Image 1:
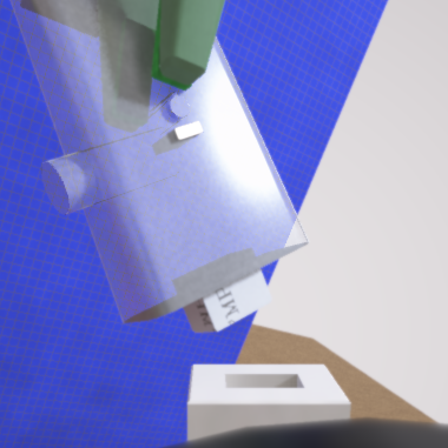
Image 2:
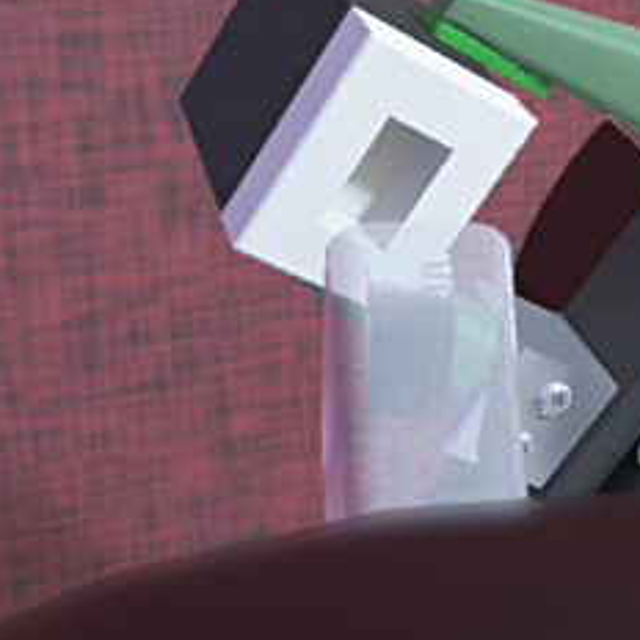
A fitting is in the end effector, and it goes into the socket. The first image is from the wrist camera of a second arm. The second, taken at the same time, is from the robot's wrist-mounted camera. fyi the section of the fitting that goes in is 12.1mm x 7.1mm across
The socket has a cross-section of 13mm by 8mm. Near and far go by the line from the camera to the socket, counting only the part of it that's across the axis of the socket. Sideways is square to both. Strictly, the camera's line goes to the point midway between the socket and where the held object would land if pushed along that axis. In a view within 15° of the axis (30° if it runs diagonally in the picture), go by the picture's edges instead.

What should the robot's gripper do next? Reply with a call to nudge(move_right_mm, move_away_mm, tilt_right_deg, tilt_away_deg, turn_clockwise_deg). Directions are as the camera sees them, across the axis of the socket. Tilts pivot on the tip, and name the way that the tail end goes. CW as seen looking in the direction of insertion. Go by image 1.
nudge(5.1, 2.3, 22, 1, 34)
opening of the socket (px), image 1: (263, 380)
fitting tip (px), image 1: (233, 317)
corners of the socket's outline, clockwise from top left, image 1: (224, 373), (297, 373), (304, 388), (225, 388)
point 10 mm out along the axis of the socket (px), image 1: (264, 323)
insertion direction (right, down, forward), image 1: [0.00, 0.97, 0.23]
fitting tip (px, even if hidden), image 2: (405, 294)
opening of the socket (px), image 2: (386, 186)
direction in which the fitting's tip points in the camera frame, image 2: [0.02, -0.73, 0.68]
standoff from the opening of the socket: 11.5 mm
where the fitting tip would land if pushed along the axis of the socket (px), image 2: (372, 237)
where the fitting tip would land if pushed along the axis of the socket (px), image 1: (232, 384)
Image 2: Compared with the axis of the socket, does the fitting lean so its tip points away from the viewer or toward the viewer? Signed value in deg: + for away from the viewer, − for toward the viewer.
-10.2
